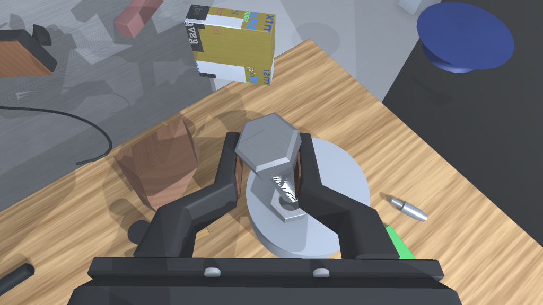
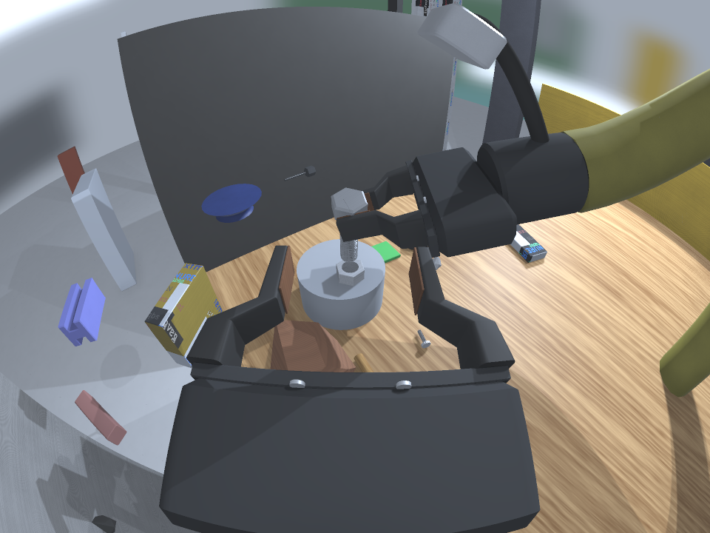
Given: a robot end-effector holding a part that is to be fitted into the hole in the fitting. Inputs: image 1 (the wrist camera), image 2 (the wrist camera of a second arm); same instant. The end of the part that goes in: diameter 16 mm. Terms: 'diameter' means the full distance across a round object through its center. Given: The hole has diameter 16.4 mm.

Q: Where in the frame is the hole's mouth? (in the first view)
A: [290, 198]

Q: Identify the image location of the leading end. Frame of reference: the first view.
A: [292, 190]

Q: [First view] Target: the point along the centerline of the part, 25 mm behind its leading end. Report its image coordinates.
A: [285, 177]

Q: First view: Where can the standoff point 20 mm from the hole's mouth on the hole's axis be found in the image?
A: [293, 189]

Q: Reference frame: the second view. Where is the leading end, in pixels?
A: [348, 255]

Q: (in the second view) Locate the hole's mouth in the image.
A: [350, 266]

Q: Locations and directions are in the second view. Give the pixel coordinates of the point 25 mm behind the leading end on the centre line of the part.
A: [349, 238]

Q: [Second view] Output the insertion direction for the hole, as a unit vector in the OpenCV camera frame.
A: [0.00, 0.74, 0.68]

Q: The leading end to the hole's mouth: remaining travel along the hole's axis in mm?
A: 14 mm

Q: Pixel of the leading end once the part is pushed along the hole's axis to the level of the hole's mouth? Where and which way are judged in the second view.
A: [349, 266]

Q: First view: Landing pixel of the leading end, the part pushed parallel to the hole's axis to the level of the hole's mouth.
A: [290, 197]

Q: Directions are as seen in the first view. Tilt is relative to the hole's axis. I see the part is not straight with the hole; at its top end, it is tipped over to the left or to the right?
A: It is tipped to the left.

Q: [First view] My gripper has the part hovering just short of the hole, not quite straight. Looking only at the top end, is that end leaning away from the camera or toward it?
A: Toward the camera.

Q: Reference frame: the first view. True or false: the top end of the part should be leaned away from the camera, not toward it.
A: True

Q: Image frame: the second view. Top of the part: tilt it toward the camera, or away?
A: Away

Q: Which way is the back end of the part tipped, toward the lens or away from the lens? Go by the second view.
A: Toward the lens
